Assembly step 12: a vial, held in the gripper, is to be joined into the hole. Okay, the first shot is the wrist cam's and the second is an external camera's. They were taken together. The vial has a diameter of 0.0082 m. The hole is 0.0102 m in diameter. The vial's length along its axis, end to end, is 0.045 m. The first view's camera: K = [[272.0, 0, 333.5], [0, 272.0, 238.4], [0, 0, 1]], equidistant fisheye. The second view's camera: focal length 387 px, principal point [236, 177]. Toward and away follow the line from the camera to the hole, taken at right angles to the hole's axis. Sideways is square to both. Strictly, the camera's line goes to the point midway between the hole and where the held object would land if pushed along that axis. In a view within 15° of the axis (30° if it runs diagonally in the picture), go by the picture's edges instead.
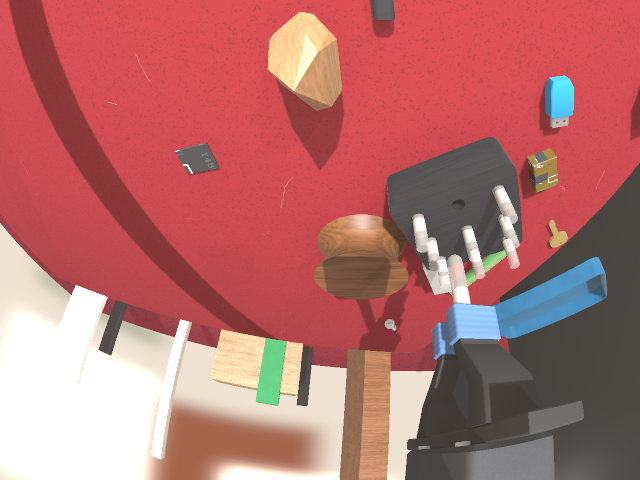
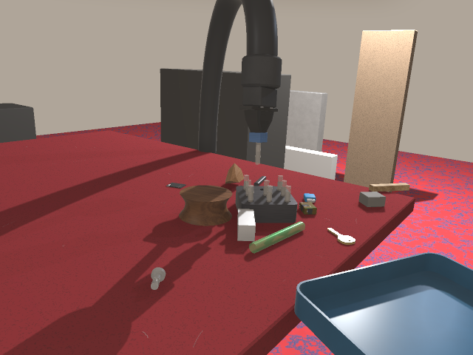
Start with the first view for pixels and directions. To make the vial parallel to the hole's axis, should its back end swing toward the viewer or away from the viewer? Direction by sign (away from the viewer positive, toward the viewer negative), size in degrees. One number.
7

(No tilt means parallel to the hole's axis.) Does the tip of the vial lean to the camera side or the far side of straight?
It leans to the far side, by 7°.

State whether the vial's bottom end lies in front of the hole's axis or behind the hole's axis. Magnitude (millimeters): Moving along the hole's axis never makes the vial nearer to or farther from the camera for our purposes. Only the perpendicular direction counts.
6.9 mm in front

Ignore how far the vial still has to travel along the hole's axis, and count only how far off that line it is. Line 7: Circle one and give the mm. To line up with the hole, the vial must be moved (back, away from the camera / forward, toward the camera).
Back, away from the camera, 6.9 mm

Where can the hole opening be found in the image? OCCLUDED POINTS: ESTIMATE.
[458, 205]

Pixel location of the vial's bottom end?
[453, 256]

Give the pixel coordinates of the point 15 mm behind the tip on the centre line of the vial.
[457, 278]

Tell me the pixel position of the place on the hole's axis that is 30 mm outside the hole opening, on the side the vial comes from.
[469, 241]

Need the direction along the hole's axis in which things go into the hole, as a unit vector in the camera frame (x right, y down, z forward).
[0.07, -0.79, 0.61]

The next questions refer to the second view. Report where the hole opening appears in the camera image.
[262, 189]

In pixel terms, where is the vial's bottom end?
[257, 164]

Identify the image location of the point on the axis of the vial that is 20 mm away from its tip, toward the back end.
[258, 152]

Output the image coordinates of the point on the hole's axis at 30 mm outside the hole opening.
[263, 172]

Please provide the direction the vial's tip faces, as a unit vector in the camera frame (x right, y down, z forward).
[-0.04, 0.99, 0.15]

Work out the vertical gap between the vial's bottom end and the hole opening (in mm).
41.3

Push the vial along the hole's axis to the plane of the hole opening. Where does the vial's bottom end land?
[256, 188]

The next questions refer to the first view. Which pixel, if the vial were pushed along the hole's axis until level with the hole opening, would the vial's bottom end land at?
[440, 202]

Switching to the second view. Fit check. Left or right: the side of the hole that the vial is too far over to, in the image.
Left

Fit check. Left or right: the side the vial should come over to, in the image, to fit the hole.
Right
